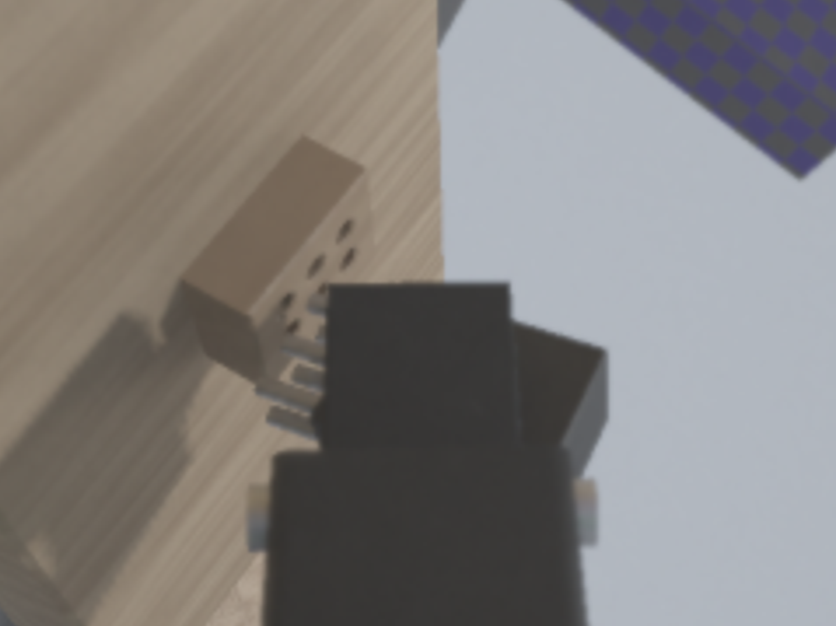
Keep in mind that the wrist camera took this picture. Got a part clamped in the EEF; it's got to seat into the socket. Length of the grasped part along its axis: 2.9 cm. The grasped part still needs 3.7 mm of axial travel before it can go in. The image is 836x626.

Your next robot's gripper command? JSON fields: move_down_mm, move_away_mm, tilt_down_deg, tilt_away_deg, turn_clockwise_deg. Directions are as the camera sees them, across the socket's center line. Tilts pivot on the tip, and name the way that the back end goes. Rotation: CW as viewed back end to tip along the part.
{"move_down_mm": -7.8, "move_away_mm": 5.8, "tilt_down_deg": 10, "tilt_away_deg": 3, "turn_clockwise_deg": -2}
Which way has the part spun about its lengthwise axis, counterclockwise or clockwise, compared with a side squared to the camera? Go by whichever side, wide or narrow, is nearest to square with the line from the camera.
clockwise
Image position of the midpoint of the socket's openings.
(318, 282)
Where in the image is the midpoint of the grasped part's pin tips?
(291, 358)
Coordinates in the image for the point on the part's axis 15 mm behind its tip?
(432, 406)
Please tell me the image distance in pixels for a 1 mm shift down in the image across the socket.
9.9
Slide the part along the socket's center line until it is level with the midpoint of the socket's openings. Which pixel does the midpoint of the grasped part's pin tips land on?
(260, 340)
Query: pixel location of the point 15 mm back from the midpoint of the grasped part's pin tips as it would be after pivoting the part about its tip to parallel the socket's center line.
(422, 433)
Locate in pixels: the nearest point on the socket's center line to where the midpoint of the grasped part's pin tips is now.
(348, 299)
